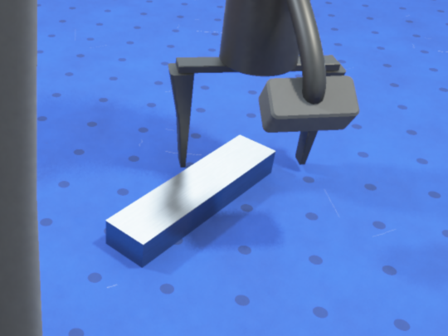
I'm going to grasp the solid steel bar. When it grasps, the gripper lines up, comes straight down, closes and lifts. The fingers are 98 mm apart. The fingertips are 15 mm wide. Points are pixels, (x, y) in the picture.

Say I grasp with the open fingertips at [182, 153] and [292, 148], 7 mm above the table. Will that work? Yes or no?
No
